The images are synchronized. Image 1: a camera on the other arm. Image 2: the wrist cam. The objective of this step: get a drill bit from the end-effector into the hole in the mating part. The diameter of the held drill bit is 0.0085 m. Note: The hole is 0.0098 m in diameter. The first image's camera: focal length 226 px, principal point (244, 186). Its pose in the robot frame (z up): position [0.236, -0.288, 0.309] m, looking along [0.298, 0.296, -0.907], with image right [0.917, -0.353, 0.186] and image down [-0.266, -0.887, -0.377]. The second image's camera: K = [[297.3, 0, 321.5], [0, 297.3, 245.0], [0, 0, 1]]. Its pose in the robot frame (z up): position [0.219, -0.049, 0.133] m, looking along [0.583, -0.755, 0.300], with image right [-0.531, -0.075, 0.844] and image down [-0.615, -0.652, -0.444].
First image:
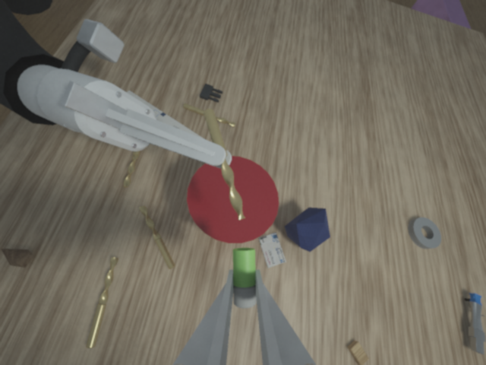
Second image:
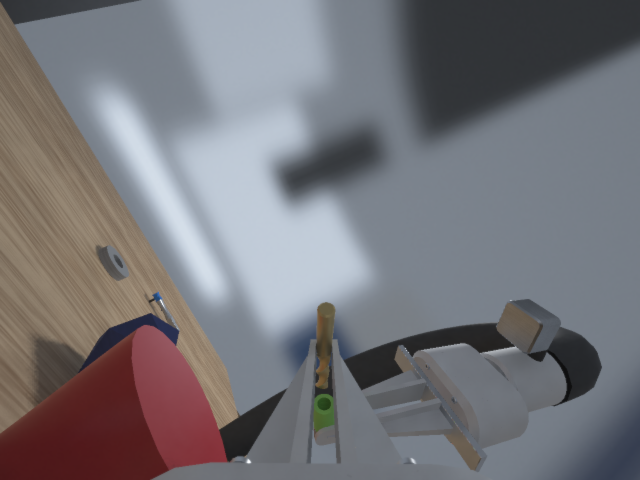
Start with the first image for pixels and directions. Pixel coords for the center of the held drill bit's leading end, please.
(241, 218)

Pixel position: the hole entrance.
(243, 249)

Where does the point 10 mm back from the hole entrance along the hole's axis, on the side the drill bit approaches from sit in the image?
(243, 234)

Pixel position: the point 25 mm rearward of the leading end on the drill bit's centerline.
(231, 186)

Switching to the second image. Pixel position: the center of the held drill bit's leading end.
(321, 385)

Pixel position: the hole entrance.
(324, 403)

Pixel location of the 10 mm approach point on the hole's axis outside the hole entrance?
(324, 394)

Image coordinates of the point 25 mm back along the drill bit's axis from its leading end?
(322, 369)

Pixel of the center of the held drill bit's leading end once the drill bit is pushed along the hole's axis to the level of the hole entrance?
(321, 406)

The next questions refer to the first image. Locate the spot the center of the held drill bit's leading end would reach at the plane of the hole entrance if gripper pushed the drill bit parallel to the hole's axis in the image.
(242, 248)

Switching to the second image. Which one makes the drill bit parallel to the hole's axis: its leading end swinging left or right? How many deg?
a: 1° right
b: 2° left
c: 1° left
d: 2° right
d

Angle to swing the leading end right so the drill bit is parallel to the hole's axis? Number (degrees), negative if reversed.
+2

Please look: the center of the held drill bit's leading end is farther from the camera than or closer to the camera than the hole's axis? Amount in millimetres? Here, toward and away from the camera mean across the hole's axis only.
2 mm closer

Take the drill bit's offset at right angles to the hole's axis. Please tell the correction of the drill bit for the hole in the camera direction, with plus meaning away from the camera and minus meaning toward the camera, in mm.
+2 mm

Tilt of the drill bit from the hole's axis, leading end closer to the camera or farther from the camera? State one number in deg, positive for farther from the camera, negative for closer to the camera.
+17

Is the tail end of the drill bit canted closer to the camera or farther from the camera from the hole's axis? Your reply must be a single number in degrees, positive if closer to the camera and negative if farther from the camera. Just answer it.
+17

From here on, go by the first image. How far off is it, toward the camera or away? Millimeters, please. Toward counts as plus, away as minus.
-2 mm
